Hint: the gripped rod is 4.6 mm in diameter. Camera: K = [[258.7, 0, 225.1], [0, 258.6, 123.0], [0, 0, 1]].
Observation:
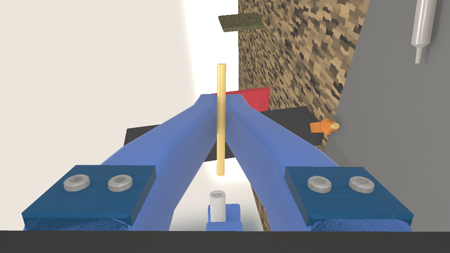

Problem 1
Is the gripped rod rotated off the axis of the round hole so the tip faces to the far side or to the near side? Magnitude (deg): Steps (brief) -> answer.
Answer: If it were straight, the gripped rod would be seen about 65° from end-on
It's seen about 60° from end-on
Its back end leans 65 - 60 = 5° to the near side, so its tip points to the far side
Answer: Far side, 5°
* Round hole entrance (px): (217, 194)
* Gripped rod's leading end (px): (220, 174)
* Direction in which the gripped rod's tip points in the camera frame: [-0.01, 0.95, 0.32]
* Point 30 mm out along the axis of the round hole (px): (216, 145)
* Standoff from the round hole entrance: 11.2 mm
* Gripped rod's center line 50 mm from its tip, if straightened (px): (218, 87)
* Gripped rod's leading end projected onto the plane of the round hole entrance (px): (221, 191)
